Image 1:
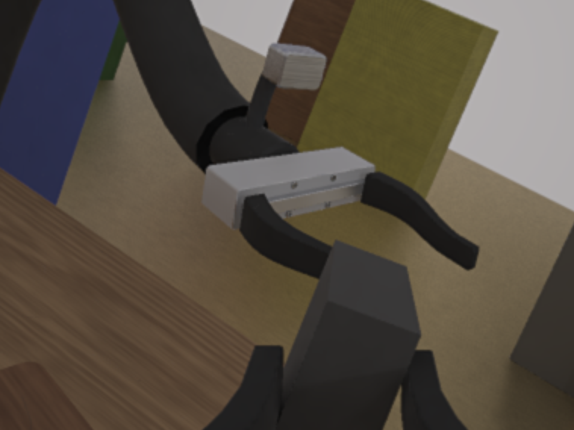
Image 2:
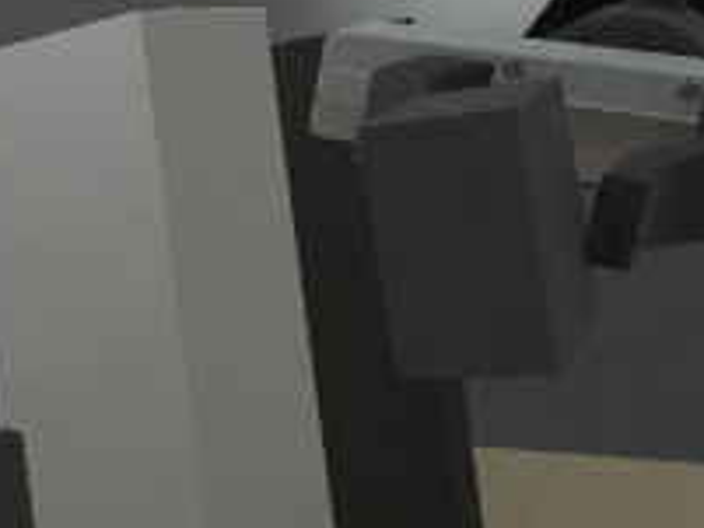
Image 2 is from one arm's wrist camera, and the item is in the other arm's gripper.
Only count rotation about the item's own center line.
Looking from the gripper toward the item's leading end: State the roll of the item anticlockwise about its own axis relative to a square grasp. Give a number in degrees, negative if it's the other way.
-19

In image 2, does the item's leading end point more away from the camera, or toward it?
toward

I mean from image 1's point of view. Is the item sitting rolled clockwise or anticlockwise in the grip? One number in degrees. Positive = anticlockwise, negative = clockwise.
-19

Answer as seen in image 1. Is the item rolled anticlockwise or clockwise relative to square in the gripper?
clockwise

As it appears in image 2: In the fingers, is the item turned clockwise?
no
